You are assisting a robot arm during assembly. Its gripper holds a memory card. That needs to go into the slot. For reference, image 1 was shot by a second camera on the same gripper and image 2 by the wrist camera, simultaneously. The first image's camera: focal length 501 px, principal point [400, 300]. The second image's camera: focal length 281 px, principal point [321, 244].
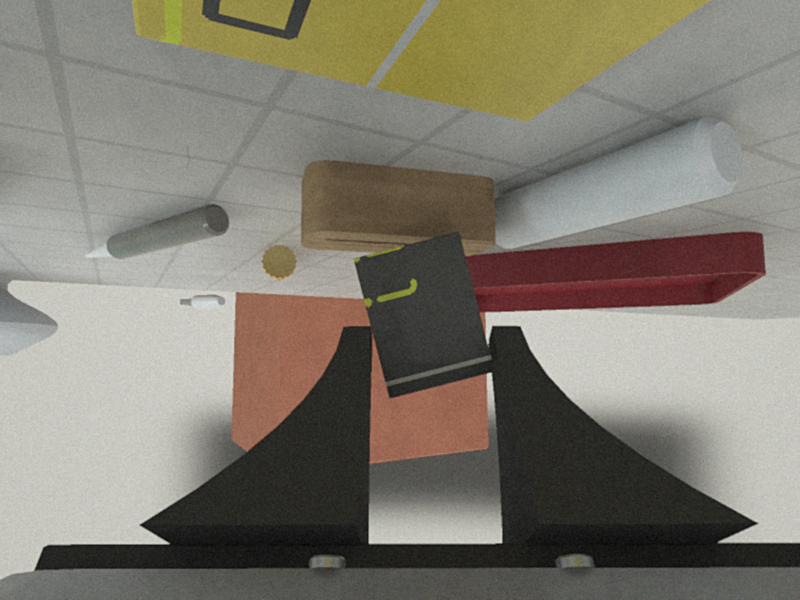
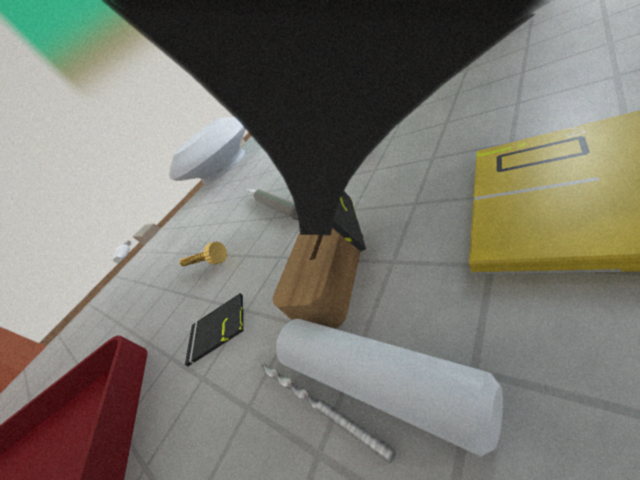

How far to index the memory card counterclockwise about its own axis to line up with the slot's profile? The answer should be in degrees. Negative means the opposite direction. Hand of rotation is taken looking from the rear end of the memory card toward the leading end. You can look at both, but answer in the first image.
-17
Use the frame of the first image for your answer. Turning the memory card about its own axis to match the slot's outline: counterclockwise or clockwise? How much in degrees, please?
clockwise, 17°
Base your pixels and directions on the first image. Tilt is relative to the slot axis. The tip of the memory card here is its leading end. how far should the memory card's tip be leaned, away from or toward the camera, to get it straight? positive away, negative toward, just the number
+7°
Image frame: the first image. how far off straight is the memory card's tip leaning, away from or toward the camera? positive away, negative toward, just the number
-7°
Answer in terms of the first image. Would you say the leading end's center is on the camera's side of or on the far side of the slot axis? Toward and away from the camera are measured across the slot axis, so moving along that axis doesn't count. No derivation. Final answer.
camera's side
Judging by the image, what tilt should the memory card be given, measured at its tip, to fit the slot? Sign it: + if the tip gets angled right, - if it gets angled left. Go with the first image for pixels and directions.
14°
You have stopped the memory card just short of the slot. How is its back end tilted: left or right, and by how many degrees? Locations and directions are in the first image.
Right, 14°
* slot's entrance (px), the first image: [373, 242]
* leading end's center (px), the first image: [406, 245]
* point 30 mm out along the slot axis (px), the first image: [373, 360]
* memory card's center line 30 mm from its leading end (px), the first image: [439, 376]
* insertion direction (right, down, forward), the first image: [0.00, -0.99, 0.10]
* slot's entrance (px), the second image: [320, 236]
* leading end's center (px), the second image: [356, 223]
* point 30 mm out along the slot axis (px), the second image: [276, 177]
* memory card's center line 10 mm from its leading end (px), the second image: [340, 209]
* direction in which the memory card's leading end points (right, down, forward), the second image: [0.59, 0.42, 0.69]
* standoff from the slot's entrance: 4.4 mm
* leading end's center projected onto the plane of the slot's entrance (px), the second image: [361, 232]
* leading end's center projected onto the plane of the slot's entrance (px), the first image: [405, 225]
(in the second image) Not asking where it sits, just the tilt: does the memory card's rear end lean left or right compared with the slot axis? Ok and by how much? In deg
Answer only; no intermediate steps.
left, 11°
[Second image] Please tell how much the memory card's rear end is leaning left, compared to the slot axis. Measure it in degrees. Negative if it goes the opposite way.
11
